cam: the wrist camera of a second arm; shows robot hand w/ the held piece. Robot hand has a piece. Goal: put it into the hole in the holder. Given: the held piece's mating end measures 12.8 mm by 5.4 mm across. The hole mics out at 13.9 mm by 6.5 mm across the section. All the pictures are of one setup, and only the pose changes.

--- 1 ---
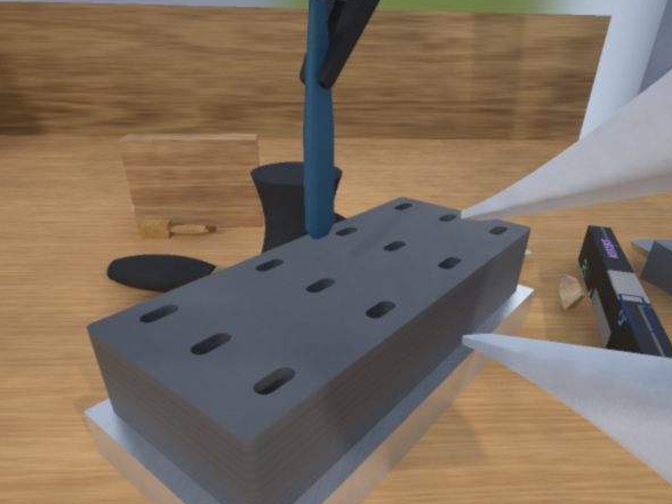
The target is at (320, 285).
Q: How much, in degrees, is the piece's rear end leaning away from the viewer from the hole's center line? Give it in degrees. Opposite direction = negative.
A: 0
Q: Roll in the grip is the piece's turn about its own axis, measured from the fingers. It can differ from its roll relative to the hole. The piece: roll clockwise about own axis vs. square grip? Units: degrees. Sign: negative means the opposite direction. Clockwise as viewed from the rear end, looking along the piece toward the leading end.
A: 0
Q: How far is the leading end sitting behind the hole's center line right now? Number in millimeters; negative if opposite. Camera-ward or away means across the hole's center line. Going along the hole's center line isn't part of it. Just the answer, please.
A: 0.0
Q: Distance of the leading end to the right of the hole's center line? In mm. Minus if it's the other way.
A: 0.0

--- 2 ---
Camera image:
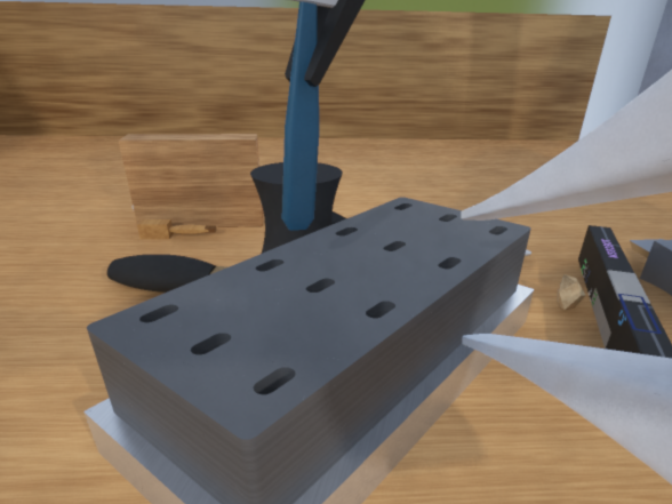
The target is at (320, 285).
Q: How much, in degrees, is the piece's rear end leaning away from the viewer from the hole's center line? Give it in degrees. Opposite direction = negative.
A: 4
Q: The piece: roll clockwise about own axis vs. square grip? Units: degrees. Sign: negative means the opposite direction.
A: 21
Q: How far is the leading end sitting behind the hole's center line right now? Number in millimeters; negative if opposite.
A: 8.9
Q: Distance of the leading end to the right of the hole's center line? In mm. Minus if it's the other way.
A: -8.3

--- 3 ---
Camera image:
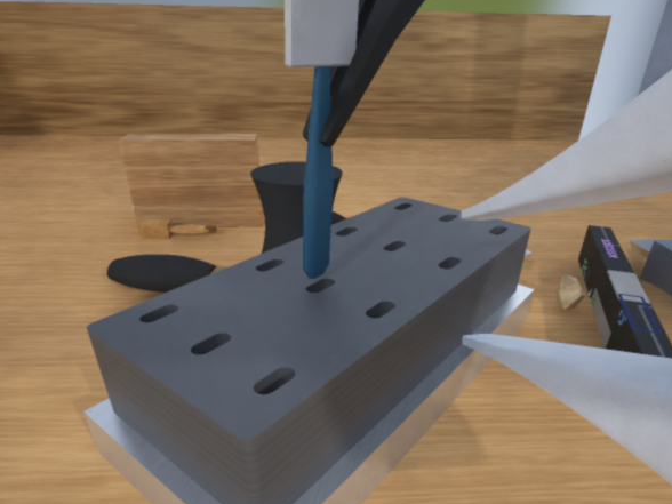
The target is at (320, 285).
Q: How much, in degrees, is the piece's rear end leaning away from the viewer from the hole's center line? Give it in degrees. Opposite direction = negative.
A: -1
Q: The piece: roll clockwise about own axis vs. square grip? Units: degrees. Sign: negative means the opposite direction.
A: 0
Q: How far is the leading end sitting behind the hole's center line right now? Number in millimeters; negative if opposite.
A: 2.9
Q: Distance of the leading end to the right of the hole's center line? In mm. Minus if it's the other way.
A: -1.8

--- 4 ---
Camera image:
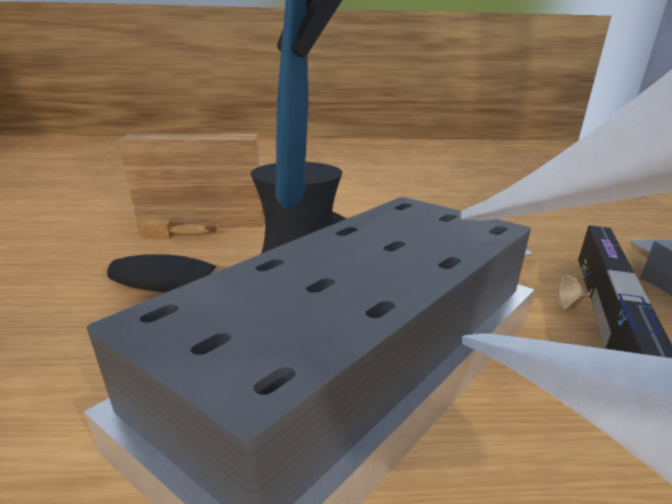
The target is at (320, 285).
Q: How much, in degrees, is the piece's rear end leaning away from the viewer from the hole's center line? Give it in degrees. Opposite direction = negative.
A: -5
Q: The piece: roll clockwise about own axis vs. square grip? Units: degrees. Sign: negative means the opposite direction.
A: -14
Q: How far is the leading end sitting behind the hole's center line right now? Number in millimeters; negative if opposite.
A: 10.6
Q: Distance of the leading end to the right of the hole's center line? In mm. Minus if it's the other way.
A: -10.9

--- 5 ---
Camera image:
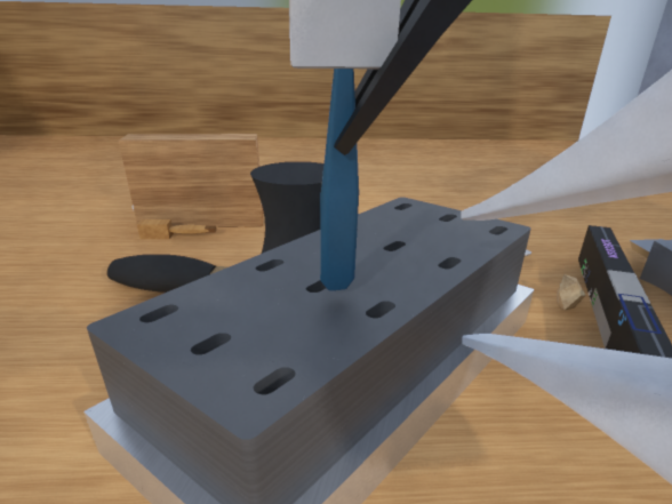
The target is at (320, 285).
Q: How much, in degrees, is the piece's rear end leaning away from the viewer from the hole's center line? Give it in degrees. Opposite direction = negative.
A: -3
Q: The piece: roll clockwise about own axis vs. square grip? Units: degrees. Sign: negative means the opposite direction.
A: 0
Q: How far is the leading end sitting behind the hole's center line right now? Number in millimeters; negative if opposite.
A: -8.5
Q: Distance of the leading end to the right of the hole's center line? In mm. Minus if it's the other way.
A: 6.3

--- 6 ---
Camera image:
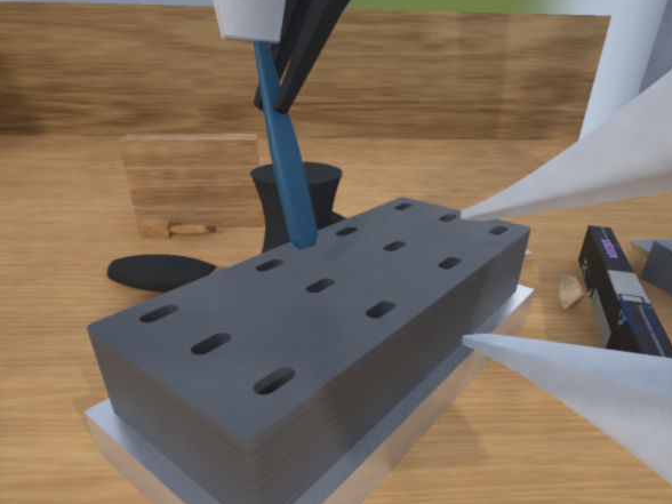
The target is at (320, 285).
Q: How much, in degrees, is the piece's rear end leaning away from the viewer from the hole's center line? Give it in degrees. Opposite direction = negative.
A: 18
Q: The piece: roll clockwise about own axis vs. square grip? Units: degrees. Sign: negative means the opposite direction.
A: 4
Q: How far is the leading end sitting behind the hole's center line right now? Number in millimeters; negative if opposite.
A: 5.6
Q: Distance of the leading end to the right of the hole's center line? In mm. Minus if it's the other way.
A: -5.1

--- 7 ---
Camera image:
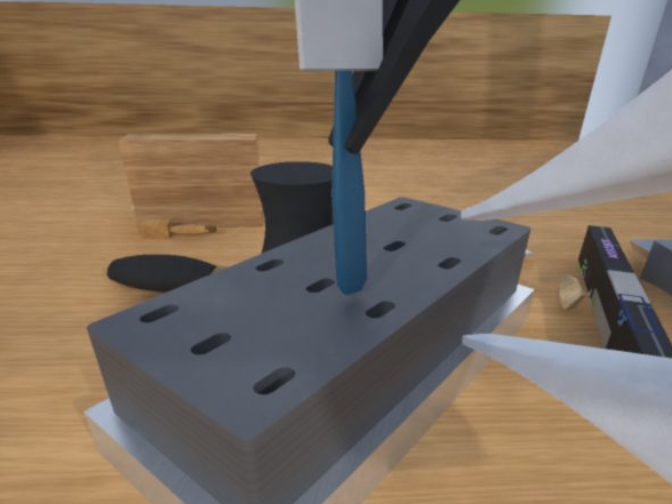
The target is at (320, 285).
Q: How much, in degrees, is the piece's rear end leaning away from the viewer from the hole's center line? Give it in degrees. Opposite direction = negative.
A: 7
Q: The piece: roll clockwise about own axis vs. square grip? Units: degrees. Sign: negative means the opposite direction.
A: 5
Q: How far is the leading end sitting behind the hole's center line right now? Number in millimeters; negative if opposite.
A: -9.5
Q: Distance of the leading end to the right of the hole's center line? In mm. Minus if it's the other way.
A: 12.1

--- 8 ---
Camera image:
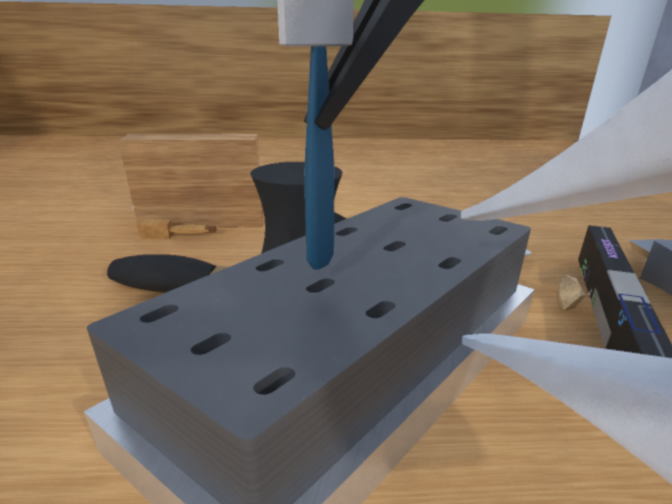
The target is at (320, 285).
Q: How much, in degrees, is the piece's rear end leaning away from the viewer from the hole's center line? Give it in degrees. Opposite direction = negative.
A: 0
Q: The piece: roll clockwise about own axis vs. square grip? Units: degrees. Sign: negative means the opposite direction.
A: -27
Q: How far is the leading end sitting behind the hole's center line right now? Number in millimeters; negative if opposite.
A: -0.1
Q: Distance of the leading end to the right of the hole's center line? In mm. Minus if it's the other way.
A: 0.0
